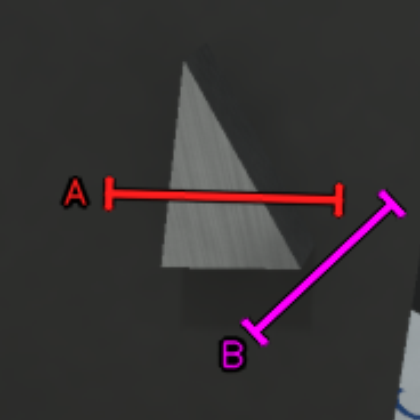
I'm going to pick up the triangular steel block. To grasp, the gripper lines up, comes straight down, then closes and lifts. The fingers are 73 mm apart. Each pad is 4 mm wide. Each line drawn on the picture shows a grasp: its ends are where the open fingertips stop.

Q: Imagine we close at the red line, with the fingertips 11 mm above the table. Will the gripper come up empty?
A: No
